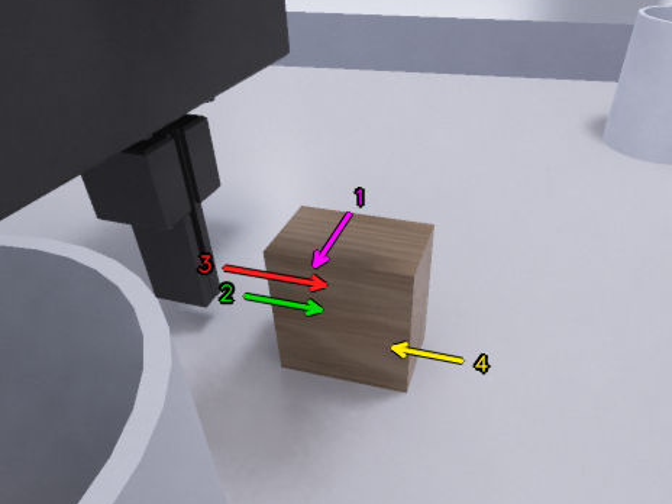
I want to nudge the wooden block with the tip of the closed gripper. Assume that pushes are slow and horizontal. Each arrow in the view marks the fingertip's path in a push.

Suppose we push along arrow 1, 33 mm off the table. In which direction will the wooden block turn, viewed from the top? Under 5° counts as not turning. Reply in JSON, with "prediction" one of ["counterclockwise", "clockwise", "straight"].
{"prediction": "counterclockwise"}
